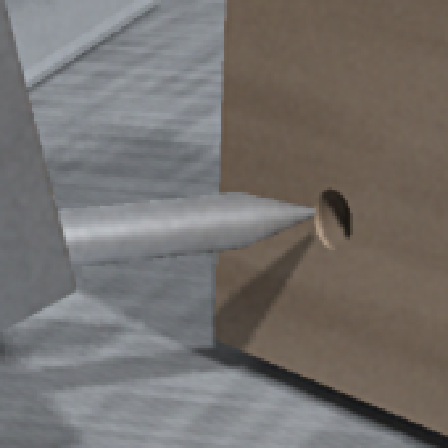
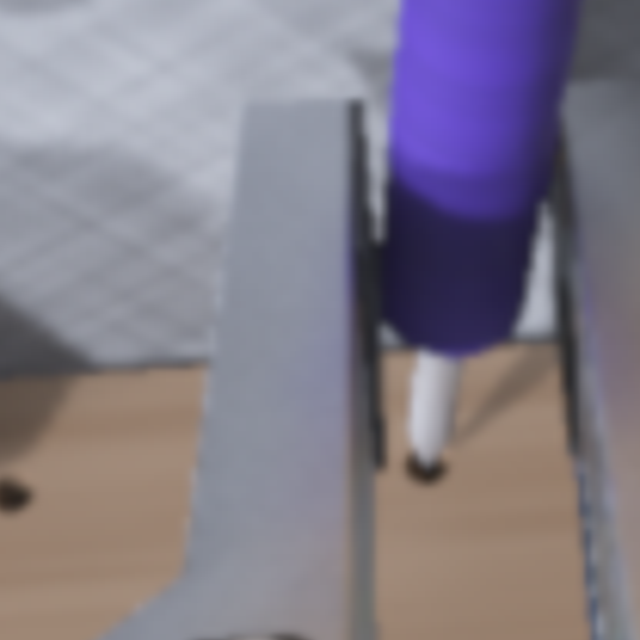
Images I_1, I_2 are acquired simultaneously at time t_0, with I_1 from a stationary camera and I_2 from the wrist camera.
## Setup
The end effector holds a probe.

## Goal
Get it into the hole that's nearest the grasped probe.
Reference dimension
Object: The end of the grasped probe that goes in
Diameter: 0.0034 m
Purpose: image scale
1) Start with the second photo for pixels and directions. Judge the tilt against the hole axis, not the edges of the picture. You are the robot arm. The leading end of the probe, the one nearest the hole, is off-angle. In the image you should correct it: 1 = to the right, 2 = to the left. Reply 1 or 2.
1
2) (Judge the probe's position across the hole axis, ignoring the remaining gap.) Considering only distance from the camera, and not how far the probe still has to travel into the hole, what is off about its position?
It is too close to the camera
